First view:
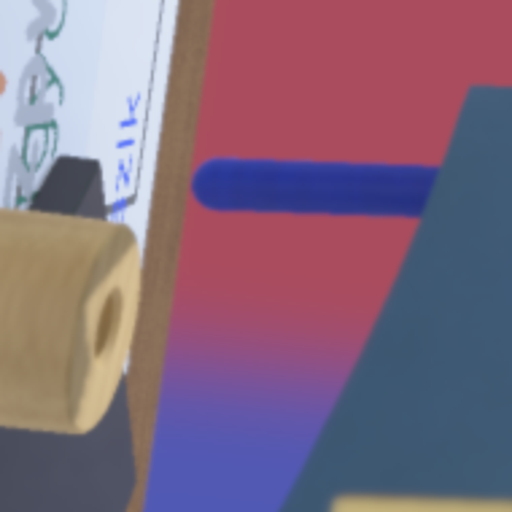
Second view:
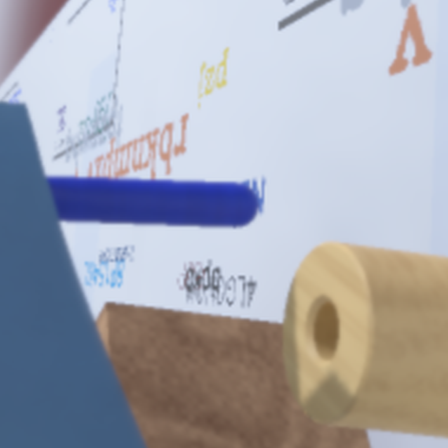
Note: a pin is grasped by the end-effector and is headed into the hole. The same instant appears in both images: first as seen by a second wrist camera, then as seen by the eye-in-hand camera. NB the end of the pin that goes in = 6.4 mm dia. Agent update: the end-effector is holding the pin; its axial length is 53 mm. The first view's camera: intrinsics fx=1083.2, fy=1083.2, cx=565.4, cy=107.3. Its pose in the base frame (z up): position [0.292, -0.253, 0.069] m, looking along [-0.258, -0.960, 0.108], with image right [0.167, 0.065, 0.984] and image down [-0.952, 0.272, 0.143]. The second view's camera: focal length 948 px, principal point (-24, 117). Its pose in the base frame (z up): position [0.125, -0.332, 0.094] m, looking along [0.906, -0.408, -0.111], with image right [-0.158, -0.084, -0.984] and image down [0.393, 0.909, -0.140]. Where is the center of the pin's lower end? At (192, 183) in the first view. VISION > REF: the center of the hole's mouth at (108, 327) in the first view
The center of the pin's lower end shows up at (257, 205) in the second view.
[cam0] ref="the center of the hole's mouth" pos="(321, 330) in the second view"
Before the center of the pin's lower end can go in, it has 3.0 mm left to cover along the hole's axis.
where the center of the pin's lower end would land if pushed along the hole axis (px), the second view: (278, 208)
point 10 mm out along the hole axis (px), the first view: (205, 338)
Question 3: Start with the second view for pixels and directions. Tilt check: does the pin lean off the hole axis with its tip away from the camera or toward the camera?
toward
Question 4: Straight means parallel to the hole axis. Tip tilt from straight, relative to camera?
6° toward the camera.
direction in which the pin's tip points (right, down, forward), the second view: [1.00, 0.04, 0.02]
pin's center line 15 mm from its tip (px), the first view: (318, 187)
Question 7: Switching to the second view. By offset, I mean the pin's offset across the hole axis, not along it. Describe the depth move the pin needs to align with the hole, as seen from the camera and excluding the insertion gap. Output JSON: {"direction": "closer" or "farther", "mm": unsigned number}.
{"direction": "closer", "mm": 15.1}
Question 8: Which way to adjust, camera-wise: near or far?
Near.
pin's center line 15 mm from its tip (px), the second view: (149, 202)
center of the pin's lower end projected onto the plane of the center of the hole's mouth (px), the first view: (166, 179)
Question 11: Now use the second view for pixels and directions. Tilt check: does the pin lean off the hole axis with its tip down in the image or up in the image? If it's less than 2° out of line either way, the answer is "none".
up
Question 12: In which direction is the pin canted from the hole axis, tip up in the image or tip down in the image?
up
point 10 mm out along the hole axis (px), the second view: (243, 320)
